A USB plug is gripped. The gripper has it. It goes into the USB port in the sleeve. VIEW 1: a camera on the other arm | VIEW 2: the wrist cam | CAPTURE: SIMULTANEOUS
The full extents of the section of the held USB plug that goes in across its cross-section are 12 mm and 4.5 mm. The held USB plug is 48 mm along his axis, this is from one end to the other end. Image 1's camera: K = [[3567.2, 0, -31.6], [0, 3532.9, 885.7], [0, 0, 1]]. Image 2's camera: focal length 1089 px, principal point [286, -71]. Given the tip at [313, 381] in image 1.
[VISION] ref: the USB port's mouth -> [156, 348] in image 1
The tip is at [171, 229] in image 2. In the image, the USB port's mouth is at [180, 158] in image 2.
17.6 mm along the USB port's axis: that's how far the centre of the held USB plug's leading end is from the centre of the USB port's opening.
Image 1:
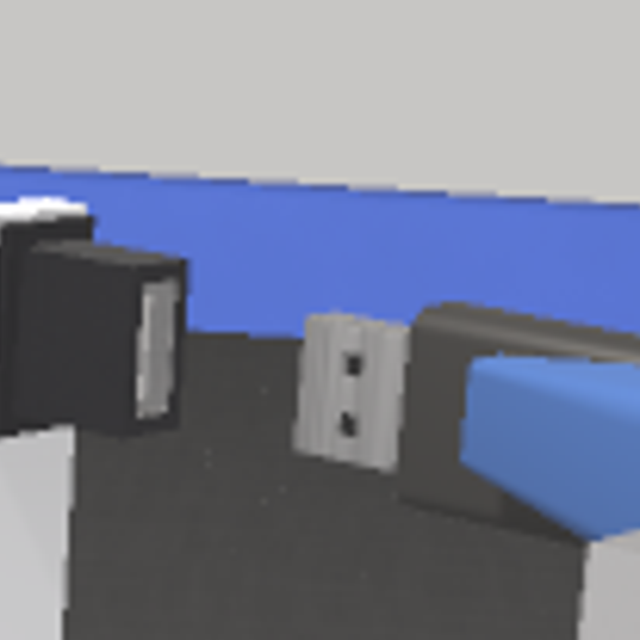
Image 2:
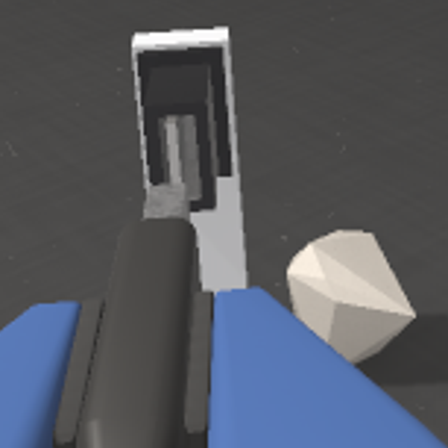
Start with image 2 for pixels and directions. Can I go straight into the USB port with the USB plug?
Yes. It's lined up and straight, so slide it straight in.
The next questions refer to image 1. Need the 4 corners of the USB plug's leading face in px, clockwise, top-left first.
[303, 315], [334, 310], [323, 444], [292, 451]
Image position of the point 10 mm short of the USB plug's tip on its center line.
[407, 400]
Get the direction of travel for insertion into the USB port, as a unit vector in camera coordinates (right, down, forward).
[-0.75, -0.25, 0.61]
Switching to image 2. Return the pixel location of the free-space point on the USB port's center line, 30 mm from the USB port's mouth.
[164, 290]
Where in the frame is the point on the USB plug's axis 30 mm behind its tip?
[149, 407]
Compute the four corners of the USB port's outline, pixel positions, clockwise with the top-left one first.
[158, 117], [194, 115], [201, 199], [166, 201]
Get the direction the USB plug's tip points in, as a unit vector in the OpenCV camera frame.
[-0.03, -0.27, 0.96]
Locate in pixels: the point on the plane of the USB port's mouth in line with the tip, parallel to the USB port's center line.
[180, 159]
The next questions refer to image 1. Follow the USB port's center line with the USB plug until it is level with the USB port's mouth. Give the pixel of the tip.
[156, 349]
